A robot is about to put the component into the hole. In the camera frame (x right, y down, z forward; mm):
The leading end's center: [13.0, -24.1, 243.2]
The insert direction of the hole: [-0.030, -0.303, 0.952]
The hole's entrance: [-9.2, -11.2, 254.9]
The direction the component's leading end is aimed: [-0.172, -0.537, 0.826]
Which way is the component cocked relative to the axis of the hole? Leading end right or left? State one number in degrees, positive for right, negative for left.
-8

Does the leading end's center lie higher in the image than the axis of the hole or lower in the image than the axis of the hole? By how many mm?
15.8 mm higher

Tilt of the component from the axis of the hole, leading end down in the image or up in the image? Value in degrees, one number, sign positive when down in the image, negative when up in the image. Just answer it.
-15

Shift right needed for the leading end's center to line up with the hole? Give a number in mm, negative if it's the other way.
-21.9
